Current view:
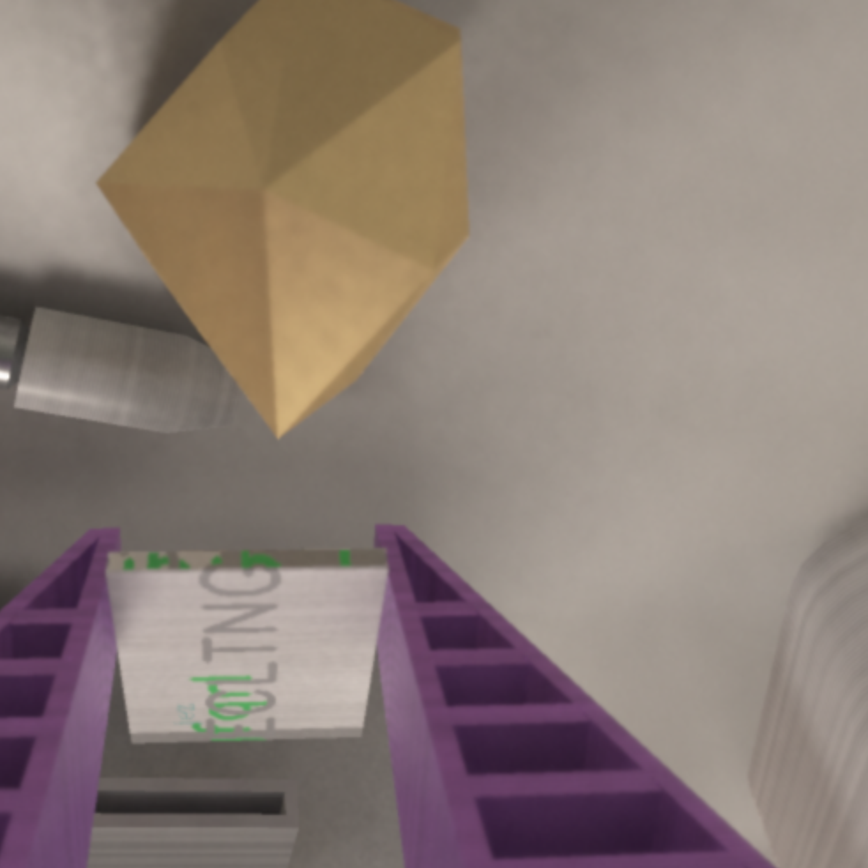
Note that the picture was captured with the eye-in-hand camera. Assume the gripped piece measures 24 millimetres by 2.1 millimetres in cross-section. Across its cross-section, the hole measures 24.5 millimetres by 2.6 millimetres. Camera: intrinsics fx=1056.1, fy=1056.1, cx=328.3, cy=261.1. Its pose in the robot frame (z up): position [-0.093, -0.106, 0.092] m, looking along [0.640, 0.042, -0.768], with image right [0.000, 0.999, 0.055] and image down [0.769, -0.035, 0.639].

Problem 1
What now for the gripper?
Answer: Swing the gripped piece's rear end 5° to the right and 2° away from the viewer, pivoting on its leading end. Move the gripped piece 6.1 mm to the left and 0.5 mm toward the viewer. Then slide it straight in.

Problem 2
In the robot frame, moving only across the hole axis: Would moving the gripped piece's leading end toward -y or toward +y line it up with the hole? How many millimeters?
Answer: 6.0 mm -y

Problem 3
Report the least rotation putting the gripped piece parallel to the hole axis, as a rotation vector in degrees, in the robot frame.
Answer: [0, -1, -5]

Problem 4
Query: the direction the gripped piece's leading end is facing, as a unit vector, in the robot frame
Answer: [1.00, -0.05, -0.03]

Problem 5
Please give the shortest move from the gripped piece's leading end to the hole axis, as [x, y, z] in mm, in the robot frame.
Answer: [-0.9, -6.0, -0.2]

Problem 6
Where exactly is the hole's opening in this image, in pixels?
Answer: [180, 802]

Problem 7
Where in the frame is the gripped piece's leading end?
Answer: [247, 731]

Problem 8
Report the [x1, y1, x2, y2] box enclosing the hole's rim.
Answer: [71, 790, 286, 814]

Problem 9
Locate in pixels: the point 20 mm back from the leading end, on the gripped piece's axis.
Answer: [248, 632]

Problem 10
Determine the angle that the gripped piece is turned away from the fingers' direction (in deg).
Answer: 69

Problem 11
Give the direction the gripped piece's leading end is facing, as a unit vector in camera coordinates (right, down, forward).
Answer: [-0.05, 0.75, 0.66]

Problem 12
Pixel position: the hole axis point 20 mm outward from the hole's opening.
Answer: [190, 716]

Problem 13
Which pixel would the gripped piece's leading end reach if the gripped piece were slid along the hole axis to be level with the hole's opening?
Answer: [233, 804]

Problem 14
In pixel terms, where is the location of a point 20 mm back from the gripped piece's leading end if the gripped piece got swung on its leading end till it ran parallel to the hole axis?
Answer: [267, 627]

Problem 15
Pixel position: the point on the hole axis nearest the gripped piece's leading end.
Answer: [189, 727]
